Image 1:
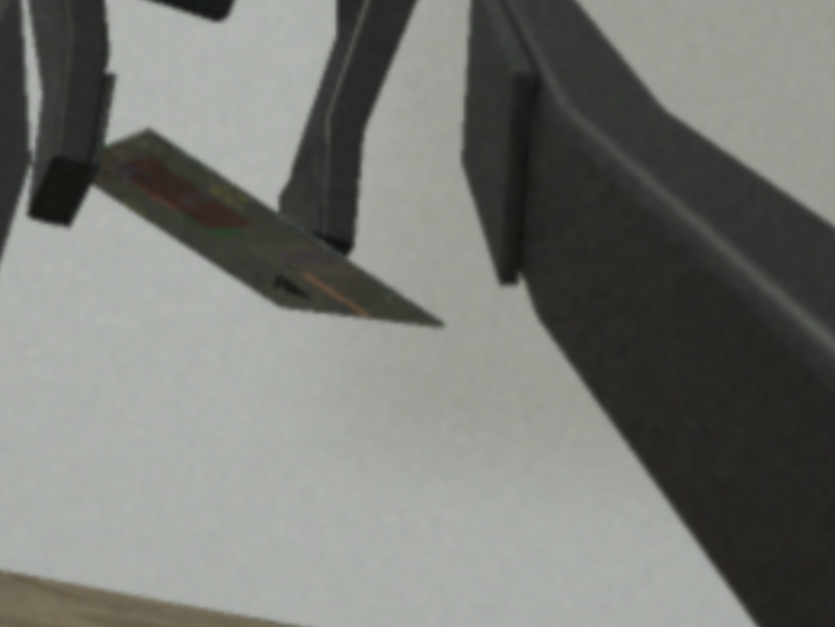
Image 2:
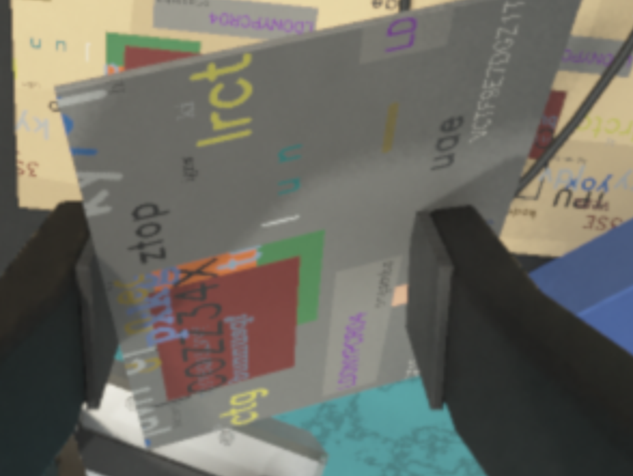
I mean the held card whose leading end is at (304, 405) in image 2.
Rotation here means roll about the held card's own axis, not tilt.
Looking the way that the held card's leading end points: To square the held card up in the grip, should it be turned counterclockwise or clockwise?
Clockwise
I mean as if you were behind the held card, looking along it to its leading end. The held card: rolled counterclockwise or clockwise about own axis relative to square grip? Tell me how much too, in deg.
17° counterclockwise
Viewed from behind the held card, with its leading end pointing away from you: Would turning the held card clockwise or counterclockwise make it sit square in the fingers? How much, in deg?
17° clockwise
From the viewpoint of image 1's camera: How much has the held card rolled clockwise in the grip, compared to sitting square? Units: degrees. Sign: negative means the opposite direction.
17
